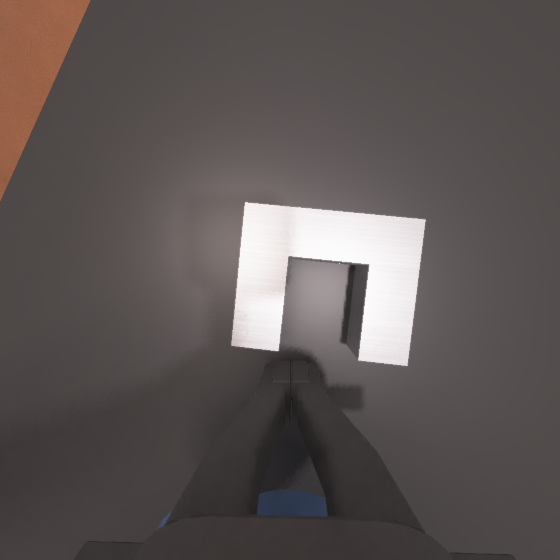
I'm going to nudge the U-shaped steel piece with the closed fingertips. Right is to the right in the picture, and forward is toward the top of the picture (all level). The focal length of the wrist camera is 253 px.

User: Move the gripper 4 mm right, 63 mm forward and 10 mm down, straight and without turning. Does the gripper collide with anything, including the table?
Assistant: Yes.

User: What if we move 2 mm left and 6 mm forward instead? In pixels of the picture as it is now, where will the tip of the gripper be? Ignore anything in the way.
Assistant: [287, 366]
